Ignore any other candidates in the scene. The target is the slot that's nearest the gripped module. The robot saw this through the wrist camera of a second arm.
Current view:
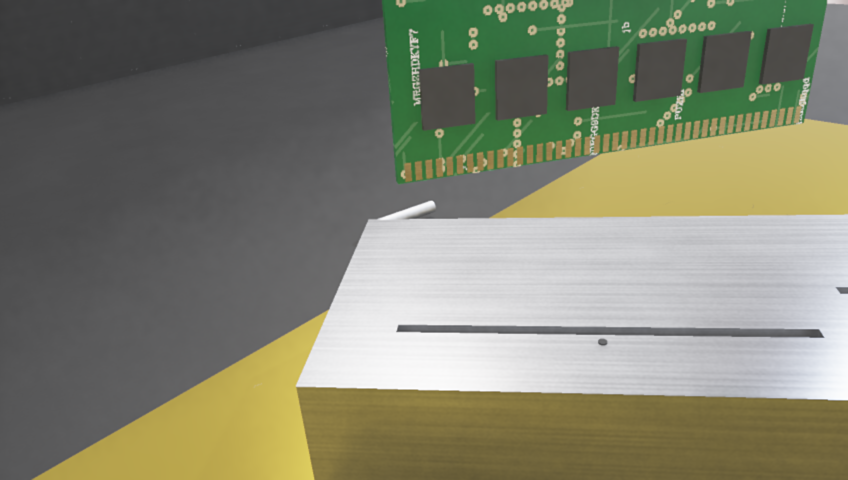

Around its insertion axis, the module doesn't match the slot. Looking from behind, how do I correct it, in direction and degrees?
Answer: Clockwise by 22°
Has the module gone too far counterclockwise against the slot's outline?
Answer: Yes
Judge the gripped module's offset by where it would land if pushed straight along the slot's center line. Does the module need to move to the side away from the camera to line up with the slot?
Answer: No
